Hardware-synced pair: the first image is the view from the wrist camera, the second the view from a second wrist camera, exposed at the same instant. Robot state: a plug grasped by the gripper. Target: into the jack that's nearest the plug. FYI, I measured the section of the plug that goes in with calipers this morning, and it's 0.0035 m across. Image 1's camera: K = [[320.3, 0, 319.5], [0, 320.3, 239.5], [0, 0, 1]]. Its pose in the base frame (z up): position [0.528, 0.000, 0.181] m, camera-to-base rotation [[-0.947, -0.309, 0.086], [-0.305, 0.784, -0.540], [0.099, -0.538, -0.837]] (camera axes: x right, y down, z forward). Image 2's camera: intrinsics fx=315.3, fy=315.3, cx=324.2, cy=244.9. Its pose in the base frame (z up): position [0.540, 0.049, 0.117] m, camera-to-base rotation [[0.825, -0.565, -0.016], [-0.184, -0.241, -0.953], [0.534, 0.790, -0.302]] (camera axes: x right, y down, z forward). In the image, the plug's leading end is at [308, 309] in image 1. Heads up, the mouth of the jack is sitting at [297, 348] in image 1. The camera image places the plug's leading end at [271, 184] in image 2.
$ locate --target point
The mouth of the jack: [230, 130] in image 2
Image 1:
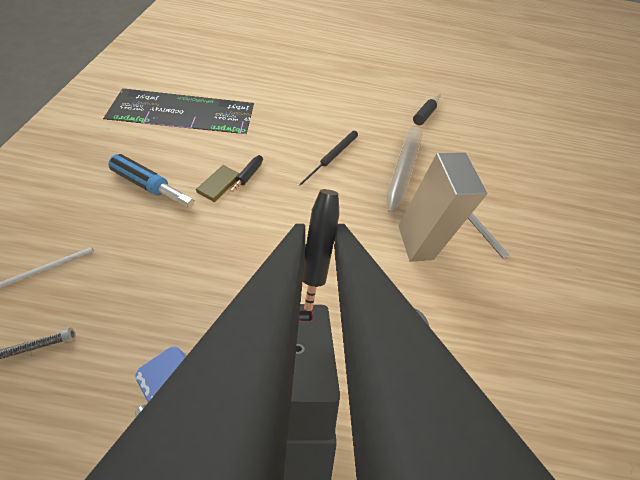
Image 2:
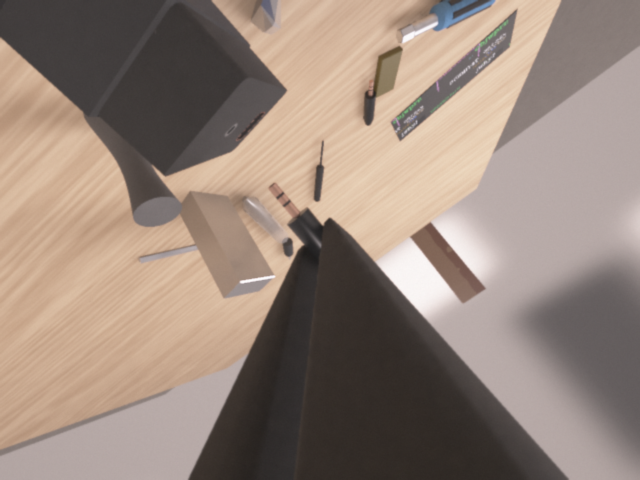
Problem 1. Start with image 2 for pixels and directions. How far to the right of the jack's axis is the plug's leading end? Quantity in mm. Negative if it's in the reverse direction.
-3

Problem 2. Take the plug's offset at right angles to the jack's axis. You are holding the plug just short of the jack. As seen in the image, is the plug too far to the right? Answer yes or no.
No

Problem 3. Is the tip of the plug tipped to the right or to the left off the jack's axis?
Right

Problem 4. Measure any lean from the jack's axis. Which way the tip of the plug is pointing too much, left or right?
It points too much to the right.
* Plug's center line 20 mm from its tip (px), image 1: [315, 265]
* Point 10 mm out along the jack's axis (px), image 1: [298, 330]
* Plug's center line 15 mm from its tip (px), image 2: [299, 218]
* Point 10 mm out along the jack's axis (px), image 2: [253, 153]
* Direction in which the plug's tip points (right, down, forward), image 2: [-0.62, -0.74, -0.25]
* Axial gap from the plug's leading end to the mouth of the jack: 21 mm
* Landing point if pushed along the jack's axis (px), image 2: [223, 137]
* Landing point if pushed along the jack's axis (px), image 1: [304, 350]
